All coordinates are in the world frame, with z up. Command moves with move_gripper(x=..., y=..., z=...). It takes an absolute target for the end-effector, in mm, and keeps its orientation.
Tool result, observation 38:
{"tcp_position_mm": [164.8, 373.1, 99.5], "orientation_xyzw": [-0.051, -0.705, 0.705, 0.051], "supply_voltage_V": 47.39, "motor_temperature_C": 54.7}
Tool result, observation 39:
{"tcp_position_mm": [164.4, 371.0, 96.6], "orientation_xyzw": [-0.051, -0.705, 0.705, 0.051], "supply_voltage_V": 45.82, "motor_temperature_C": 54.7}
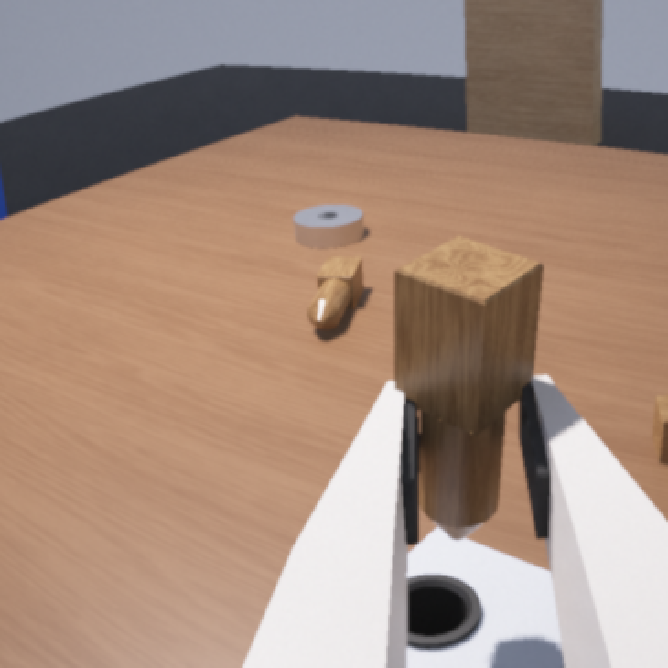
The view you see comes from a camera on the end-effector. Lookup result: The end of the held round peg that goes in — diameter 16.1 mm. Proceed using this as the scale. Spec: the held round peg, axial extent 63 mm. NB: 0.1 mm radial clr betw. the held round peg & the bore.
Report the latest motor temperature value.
54.7 C
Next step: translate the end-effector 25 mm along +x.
move_gripper(x=189.4, y=371.0, z=96.6)
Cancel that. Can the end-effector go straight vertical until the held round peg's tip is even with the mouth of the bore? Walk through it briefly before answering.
Now at [164.4, 371.0, 96.6]
Move by [0.0, 0.0, -21.4]
x: 164.4 + 0.0 = 164.4
y: 371.0 + 0.0 = 371.0
z: 96.6 - 21.4 = 75.2
Answer: move_gripper(x=164.4, y=371.0, z=75.2)
